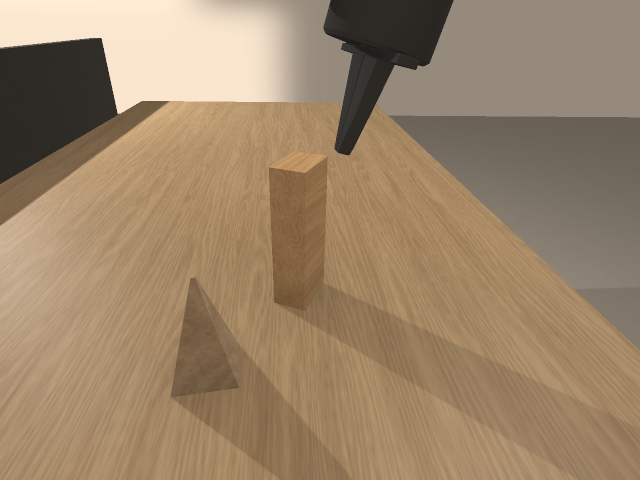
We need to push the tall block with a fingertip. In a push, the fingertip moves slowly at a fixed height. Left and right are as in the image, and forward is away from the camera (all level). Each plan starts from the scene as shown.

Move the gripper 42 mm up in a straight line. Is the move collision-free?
Yes.

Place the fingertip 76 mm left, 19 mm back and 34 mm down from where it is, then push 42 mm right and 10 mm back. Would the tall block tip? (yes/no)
yes

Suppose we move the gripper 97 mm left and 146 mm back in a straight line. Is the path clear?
No

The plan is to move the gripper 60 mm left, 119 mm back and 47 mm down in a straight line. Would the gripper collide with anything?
Yes.
